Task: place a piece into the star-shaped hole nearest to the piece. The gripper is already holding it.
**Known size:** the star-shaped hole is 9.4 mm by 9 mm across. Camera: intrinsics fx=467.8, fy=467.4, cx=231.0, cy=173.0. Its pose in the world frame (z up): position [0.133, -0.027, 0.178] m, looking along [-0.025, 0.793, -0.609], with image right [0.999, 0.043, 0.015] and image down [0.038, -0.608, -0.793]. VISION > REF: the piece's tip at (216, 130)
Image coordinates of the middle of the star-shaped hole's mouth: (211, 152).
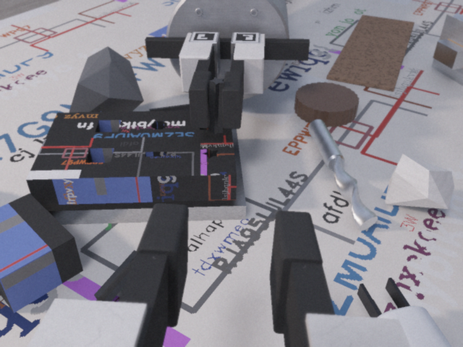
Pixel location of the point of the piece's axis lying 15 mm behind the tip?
(216, 106)
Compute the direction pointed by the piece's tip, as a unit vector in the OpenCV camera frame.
[-0.05, 0.79, 0.61]
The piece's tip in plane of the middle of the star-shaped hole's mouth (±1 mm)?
No
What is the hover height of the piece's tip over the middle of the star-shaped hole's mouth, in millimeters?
10.4
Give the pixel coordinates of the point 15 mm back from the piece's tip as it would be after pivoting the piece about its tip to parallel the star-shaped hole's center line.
(215, 105)
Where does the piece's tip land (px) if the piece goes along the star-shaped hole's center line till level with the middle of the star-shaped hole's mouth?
(216, 146)
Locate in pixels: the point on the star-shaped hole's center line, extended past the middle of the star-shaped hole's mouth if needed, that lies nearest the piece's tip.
(211, 136)
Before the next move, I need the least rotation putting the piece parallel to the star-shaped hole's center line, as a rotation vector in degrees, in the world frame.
[0, -2, 0]
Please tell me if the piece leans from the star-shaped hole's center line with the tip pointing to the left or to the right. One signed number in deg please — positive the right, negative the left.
-2
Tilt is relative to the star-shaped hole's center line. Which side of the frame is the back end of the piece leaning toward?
Right
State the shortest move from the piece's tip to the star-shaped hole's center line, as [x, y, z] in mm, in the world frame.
[-2.3, -6.0, 0.0]
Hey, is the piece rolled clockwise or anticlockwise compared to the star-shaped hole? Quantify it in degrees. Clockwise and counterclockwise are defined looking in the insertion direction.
Can't tell exactly from this view: probably between 7° clockwise and 22° anticlockwise. I'd look again from closer, or from another side.
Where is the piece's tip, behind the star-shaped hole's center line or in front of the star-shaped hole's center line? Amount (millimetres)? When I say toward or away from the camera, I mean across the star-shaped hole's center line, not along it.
5.8 mm behind
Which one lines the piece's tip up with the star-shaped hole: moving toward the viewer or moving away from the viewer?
Toward
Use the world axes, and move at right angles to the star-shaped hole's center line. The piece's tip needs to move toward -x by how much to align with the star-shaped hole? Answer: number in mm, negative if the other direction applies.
2.3
